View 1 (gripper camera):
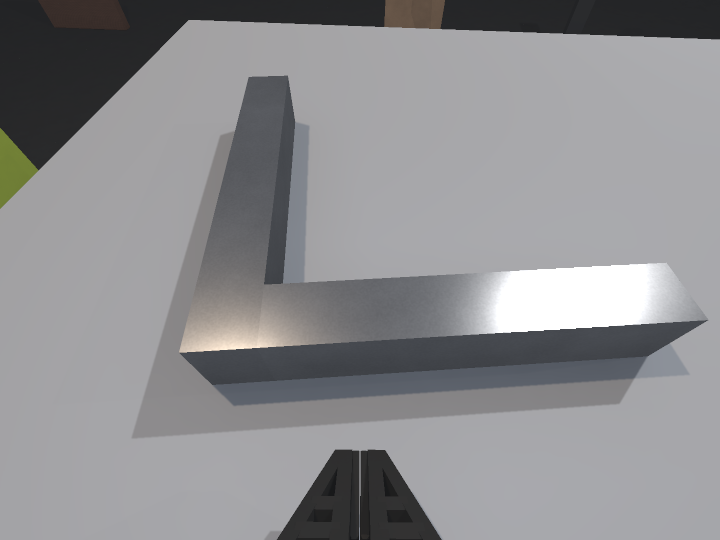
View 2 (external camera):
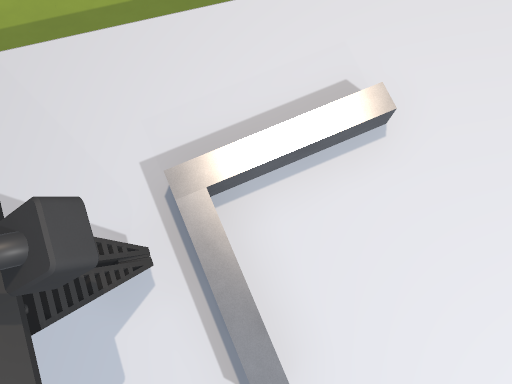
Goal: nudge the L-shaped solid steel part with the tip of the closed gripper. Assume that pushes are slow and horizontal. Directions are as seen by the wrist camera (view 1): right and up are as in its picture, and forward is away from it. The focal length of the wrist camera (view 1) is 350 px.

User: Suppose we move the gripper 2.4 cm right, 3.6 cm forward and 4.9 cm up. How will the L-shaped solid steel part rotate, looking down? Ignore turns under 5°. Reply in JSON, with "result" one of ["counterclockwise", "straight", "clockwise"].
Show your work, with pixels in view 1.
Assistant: The push goes from (359, 477) to (428, 279).
In view 1, it goes mostly up.
The center of mass is at (339, 243). Projected to the push's height, it's at (338, 233).
The push's line passes right of the center of mass.
Pushing up, right of the center of mass, turns it counterclockwise.
Answer: {"result": "counterclockwise"}

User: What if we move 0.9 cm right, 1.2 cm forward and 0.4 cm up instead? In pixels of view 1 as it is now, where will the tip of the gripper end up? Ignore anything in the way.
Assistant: (392, 436)
